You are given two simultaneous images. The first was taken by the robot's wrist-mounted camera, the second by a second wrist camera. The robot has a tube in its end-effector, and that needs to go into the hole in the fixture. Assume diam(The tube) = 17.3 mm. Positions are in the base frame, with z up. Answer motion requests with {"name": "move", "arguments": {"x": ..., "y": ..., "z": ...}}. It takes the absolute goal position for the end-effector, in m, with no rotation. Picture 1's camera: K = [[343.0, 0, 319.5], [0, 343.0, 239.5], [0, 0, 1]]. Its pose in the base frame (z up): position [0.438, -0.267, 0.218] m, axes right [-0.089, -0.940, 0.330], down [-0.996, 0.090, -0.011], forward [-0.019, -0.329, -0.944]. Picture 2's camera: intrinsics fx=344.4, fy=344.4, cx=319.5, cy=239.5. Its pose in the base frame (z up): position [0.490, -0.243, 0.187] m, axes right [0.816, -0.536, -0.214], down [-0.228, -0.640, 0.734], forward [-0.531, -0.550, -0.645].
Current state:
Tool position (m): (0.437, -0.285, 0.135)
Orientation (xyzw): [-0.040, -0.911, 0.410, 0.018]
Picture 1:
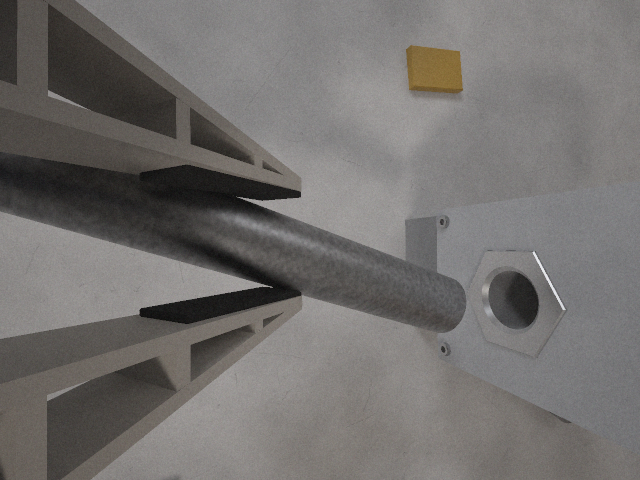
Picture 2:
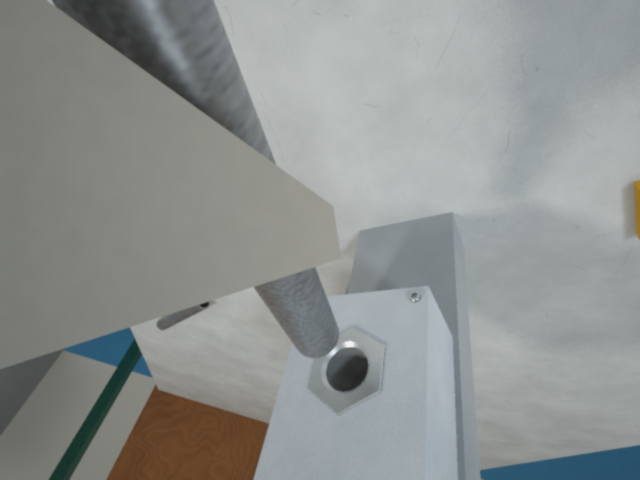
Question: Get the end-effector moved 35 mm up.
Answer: {"name": "move", "arguments": {"x": 0.437, "y": -0.285, "z": 0.170}}
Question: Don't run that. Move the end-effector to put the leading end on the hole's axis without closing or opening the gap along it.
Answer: {"name": "move", "arguments": {"x": 0.437, "y": -0.285, "z": 0.135}}
